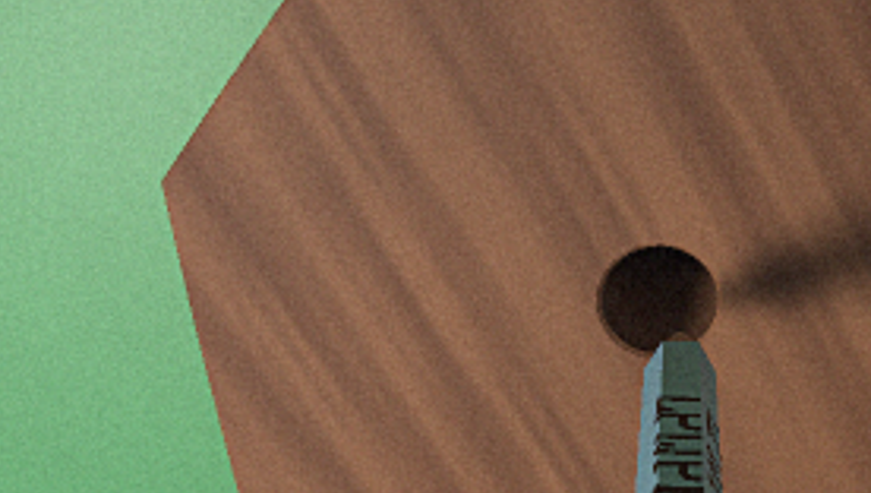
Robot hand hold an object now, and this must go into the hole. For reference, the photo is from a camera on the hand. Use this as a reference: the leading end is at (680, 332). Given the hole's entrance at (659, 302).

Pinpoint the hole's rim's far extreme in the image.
(659, 355)
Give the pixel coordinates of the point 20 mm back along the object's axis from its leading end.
(679, 385)
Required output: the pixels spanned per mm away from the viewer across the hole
6.3
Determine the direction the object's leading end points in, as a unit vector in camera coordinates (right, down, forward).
[0.01, -0.37, 0.93]
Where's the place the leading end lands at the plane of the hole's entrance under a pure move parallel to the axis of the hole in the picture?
(680, 307)
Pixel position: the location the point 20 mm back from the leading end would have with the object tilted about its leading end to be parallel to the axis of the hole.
(680, 396)
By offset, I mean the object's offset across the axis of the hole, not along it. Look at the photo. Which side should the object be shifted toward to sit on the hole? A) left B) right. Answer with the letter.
A
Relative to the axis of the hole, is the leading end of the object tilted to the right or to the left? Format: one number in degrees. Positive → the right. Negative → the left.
0
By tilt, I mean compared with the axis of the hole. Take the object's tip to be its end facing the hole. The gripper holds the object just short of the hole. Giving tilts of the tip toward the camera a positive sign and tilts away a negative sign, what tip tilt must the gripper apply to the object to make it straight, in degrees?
+4°
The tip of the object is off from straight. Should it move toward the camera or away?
toward
